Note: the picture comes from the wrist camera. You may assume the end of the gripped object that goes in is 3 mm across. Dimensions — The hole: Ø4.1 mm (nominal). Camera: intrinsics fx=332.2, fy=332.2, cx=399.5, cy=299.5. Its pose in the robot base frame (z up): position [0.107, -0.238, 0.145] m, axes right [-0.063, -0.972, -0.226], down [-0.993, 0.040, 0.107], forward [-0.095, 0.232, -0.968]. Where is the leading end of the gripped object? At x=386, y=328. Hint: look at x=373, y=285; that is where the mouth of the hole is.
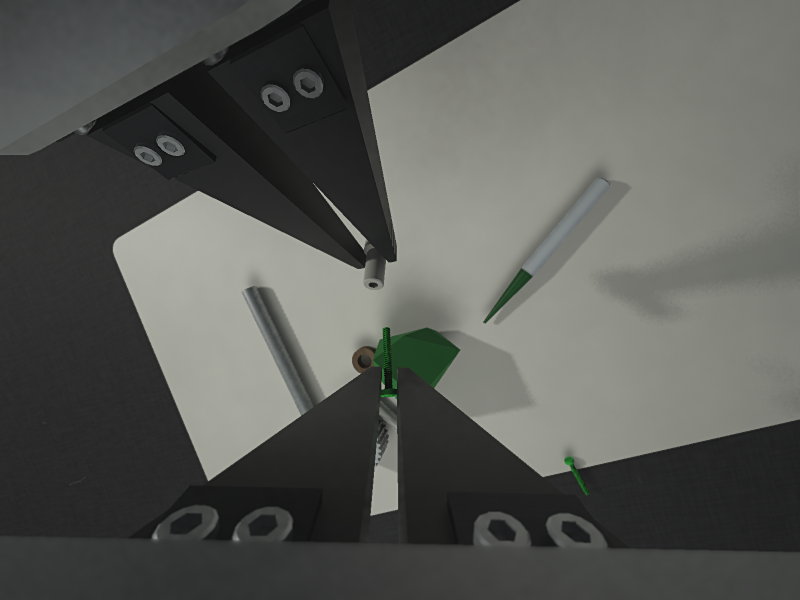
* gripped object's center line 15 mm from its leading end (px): x=387, y=369
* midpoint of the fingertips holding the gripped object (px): x=389, y=376
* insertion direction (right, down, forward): [0.05, -0.86, 0.51]
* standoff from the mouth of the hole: 23 mm
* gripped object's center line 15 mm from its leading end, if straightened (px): x=383, y=367
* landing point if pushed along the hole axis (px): x=390, y=276

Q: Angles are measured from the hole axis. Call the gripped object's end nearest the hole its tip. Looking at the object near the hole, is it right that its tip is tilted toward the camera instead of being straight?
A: Yes

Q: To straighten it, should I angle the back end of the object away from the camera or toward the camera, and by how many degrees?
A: Toward the camera, 7.9 degrees

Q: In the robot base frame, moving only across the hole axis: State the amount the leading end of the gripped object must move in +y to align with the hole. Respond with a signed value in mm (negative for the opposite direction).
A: 9

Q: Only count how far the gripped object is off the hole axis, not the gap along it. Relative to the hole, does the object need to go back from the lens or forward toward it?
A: Back from the lens, 7 mm.

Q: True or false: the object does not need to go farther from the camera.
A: False

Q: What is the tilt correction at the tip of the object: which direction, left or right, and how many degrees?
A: Right, 6.9°

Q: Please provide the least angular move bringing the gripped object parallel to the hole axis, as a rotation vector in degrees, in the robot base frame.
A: [-3, 10, -3]

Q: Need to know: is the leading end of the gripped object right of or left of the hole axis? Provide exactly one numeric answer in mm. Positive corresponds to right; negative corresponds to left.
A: 7

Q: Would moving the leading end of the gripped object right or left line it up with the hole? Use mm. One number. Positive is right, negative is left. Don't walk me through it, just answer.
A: -7

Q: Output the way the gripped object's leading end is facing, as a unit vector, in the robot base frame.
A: [0.88, 0.10, -0.45]
